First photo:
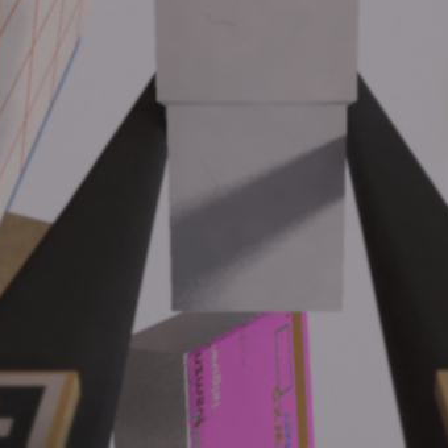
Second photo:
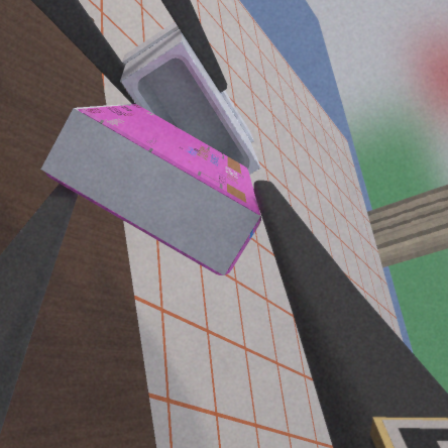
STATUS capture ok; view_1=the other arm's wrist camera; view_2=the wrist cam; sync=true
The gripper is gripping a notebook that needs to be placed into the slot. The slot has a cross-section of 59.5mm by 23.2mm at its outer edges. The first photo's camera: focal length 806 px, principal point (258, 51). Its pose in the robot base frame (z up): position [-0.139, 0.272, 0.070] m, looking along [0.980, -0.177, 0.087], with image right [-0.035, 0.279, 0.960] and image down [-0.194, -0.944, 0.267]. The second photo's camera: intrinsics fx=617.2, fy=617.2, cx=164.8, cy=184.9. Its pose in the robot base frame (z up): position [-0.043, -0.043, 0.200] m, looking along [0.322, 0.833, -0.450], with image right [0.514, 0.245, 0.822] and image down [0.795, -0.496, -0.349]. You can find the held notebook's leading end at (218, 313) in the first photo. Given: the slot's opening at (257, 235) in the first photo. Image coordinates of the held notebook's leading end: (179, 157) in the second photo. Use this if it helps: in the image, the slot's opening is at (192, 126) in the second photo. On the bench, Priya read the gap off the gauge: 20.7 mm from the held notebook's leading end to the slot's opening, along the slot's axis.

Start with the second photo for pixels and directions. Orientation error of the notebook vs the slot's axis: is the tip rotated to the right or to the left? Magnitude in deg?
4° right
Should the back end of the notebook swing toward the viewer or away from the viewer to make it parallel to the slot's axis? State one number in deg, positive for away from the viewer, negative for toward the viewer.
14
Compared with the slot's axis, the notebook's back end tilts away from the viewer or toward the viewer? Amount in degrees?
14° toward
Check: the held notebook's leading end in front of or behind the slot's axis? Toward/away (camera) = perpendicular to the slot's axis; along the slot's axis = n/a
Behind
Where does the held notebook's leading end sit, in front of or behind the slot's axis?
Behind
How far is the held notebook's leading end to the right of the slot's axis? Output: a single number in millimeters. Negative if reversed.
-6.6
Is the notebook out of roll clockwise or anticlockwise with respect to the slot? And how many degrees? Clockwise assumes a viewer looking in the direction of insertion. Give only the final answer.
28° anticlockwise
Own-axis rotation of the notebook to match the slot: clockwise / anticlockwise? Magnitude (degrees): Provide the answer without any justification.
28° clockwise
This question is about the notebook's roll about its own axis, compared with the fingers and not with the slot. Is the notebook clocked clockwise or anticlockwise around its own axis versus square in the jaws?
Clockwise
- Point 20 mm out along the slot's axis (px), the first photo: (257, 317)
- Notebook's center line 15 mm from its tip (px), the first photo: (222, 379)
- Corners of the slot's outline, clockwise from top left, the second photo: (133, 84), (178, 55), (248, 165), (205, 191)
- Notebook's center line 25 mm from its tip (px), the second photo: (174, 163)
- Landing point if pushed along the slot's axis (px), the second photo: (178, 141)
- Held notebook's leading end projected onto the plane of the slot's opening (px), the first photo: (217, 230)
